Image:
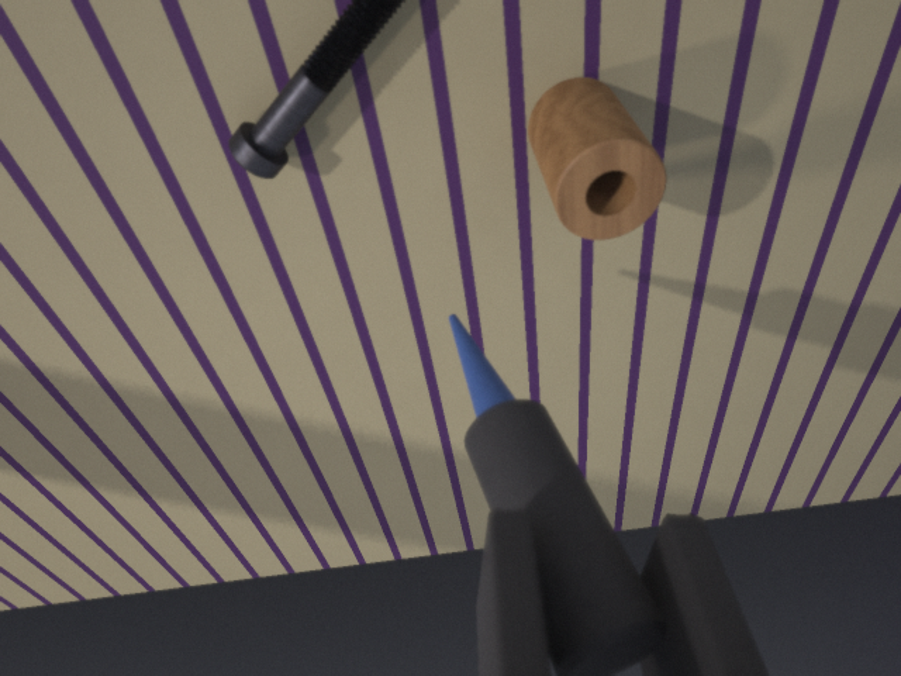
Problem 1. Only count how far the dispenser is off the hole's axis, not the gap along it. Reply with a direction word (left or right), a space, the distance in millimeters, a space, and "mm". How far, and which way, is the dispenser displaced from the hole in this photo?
left 37.3 mm

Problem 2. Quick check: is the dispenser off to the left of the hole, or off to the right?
It's off to the left.

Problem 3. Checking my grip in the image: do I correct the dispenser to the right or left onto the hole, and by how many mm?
Right, 37.3 mm

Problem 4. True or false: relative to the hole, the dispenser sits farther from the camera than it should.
True

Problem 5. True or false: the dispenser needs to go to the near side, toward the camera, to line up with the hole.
True

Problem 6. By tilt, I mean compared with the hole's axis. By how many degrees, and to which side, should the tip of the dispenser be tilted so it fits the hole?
13° to the right

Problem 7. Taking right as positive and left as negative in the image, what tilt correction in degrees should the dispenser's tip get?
13°

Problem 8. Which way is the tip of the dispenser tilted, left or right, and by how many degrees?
Left, 13 degrees

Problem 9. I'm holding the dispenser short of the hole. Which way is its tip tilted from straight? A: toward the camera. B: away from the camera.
A
